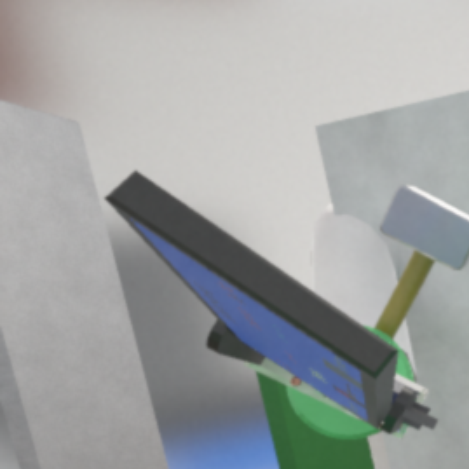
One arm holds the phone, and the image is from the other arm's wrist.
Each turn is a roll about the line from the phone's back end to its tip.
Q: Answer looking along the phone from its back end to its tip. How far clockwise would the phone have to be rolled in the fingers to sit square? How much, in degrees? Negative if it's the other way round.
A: 8
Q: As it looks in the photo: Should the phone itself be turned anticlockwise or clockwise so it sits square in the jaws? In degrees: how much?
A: anticlockwise, 8°
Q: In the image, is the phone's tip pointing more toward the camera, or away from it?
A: toward
